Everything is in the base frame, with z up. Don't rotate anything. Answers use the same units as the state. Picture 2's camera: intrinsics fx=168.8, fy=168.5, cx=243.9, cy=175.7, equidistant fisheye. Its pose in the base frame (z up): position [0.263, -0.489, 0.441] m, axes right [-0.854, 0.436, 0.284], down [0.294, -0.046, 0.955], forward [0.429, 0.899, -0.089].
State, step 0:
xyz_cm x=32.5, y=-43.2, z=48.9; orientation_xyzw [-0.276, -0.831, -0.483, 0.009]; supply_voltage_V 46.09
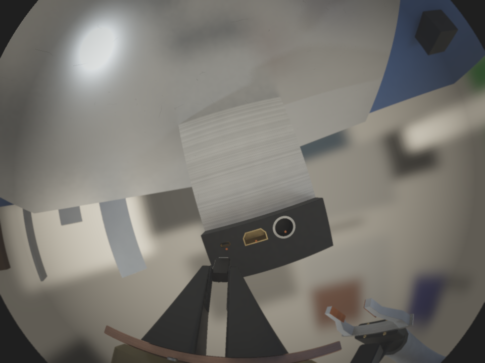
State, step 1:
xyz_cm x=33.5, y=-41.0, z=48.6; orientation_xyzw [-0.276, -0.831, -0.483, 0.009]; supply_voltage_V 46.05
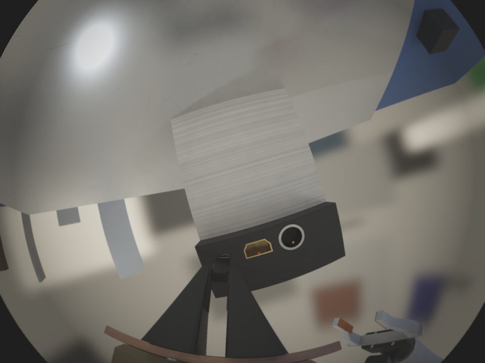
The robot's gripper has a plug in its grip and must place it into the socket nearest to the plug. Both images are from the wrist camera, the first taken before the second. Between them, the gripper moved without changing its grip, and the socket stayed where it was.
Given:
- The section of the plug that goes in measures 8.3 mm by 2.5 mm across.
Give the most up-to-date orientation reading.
[-0.276, -0.831, -0.483, 0.009]

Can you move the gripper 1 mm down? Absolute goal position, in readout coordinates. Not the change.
x=33.5, y=-41.0, z=48.5

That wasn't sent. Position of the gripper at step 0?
x=32.5, y=-43.2, z=48.9
